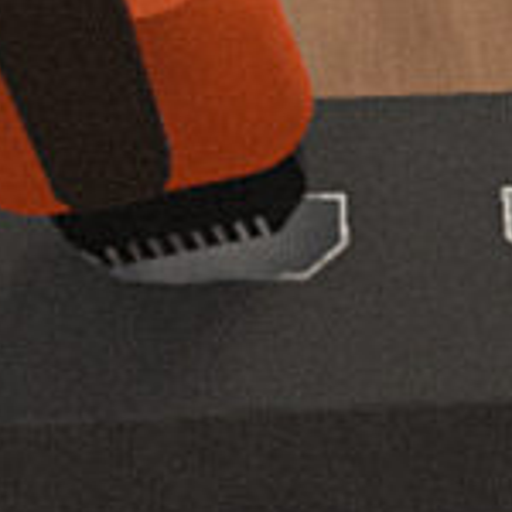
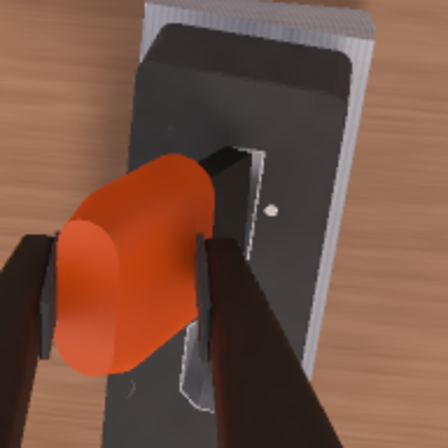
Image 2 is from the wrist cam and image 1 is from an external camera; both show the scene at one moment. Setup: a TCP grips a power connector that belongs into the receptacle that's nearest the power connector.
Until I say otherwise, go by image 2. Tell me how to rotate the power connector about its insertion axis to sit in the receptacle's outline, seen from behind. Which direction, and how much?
Clockwise, 6 degrees
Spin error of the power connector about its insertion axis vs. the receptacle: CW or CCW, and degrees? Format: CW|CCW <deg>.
CCW 6
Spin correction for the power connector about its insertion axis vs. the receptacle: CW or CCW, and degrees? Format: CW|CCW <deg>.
CW 6
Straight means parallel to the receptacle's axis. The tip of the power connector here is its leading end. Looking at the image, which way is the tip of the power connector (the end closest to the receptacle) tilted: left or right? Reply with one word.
right
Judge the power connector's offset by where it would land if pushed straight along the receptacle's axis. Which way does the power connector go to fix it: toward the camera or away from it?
Away from the camera, 1.9 mm.
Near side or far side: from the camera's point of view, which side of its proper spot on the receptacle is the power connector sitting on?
Near side
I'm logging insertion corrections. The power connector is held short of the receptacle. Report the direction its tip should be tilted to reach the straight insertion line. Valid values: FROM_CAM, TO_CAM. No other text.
TO_CAM
